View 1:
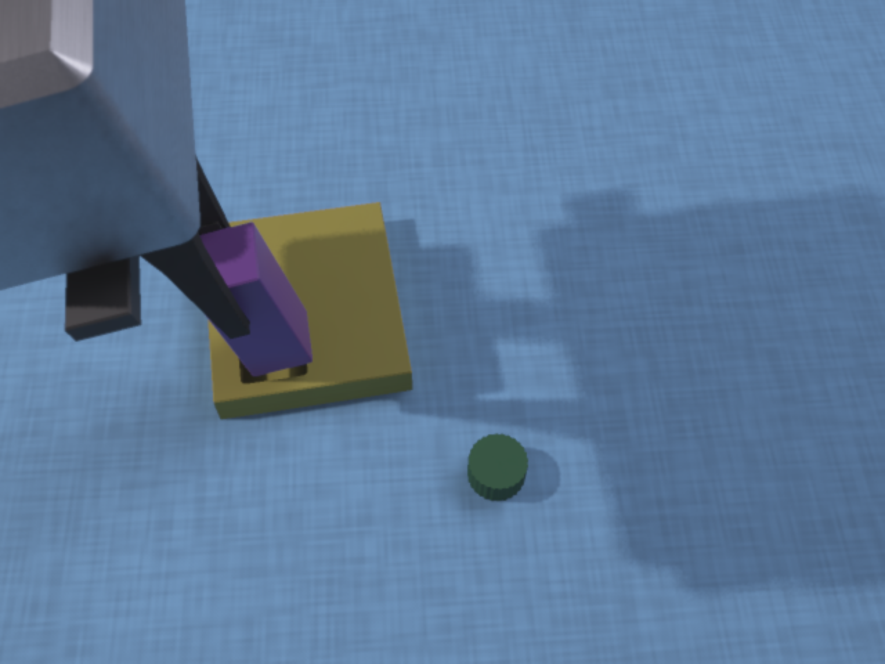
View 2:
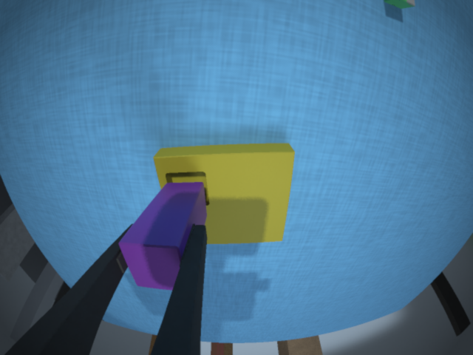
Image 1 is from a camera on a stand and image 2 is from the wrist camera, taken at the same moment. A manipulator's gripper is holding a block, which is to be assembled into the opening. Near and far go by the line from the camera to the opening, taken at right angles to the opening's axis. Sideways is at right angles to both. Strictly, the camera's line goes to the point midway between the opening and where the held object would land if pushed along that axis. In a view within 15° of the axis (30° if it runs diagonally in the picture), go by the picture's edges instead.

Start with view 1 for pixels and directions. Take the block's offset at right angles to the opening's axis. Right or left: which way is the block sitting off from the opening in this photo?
right

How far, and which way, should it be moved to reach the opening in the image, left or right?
4 mm left

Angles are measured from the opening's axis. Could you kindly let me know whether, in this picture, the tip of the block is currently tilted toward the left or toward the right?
The tip is tilted toward the right.

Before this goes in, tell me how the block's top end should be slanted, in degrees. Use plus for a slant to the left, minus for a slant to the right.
-11°

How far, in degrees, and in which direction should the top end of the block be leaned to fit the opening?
11° to the right
